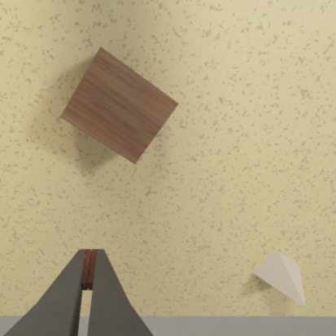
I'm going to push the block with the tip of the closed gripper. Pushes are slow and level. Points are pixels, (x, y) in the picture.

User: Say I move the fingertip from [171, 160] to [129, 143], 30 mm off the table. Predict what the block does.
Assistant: It slides, and turns clockwise by about 15° (seen from above).
